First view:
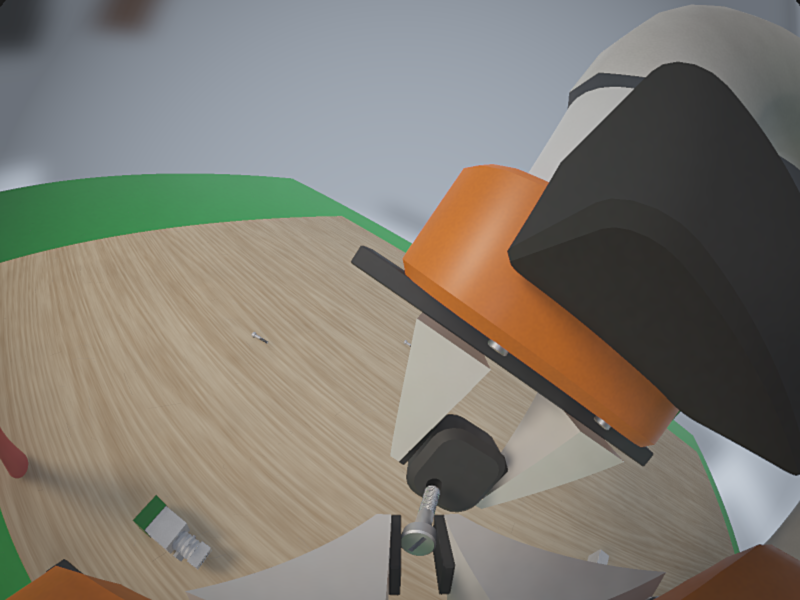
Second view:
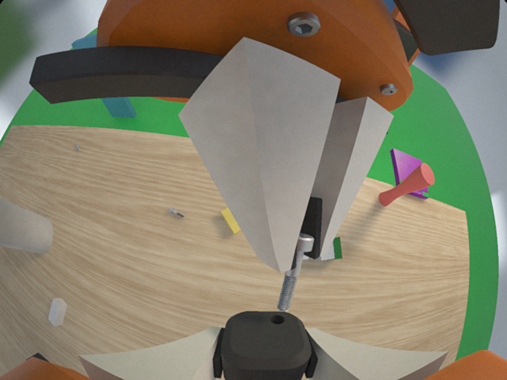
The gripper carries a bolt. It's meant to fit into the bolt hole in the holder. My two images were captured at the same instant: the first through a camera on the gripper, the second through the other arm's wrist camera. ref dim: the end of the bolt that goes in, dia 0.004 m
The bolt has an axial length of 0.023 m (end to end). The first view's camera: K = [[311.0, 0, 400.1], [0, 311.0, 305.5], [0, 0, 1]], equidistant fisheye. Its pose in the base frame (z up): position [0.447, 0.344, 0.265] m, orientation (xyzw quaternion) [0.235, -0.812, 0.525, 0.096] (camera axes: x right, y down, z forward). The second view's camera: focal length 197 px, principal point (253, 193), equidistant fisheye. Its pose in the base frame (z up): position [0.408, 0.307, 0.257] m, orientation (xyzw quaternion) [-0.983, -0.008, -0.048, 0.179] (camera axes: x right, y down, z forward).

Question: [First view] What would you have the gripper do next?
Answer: Tilt the bolt's rear end 8 degrees right, pivoting on its tip. Move the bolt 1 mm right and 1 mm away from the camera. Then guide it straight in.

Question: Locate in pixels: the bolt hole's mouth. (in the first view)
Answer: (434, 485)

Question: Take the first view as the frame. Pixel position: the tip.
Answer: (432, 491)

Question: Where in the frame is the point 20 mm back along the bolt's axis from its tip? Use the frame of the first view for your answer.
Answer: (420, 535)

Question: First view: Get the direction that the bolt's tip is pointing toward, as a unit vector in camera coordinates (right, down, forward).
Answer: [0.22, 0.06, 0.97]

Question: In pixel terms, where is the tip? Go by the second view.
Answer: (283, 308)

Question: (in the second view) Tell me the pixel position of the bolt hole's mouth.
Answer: (277, 319)

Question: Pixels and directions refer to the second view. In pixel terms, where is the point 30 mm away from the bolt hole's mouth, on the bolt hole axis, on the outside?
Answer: (287, 230)

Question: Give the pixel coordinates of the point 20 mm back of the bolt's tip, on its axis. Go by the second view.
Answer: (298, 246)

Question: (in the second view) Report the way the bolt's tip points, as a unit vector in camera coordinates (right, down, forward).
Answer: [-0.17, 0.99, 0.02]

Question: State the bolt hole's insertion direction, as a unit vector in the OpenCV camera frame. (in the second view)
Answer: [-0.04, 1.00, 0.09]

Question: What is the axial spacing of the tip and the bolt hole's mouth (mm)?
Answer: 5 mm

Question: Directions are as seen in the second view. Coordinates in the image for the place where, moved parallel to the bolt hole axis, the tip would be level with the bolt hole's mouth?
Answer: (281, 320)

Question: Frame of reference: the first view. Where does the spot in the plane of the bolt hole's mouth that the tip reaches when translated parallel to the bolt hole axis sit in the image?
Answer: (432, 482)

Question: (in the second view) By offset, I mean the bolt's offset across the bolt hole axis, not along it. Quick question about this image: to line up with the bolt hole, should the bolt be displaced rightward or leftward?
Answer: It should be displaced leftward.

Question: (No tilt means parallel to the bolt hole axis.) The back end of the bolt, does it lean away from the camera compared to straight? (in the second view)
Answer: Yes
